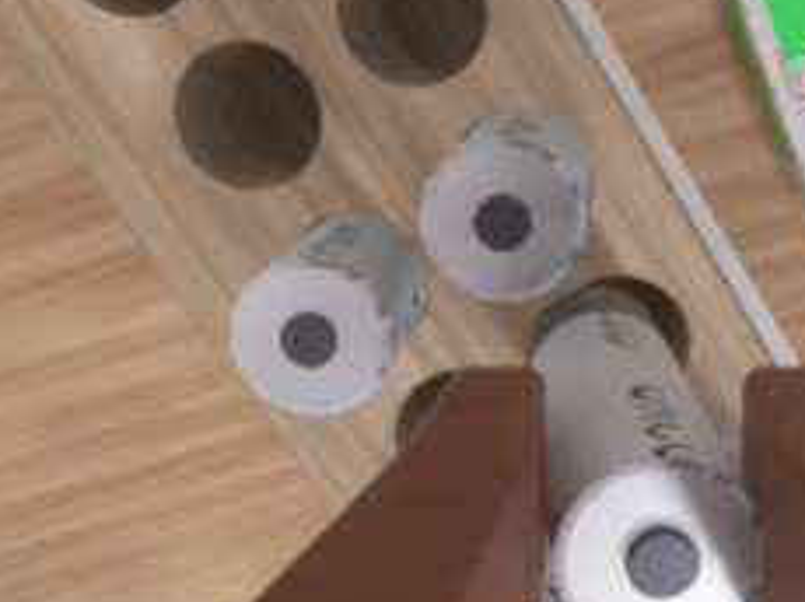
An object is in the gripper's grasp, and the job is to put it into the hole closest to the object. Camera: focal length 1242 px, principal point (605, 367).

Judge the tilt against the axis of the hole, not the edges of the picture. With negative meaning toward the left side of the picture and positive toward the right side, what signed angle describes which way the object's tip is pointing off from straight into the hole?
-6°

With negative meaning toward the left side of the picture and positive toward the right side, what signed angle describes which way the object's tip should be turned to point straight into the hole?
+6°

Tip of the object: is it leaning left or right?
Left.

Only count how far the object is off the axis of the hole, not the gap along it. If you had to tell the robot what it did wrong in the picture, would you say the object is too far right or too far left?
I'd say it's too far left.

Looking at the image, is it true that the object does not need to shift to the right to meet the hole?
No

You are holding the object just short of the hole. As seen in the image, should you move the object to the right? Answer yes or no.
Yes
